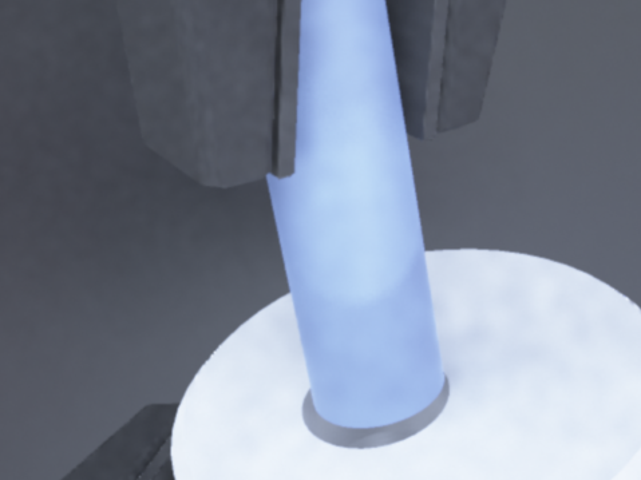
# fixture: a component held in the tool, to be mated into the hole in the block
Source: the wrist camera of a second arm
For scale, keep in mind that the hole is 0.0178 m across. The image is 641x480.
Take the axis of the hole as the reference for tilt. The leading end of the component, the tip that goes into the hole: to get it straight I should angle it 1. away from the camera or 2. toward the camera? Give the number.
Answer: 1
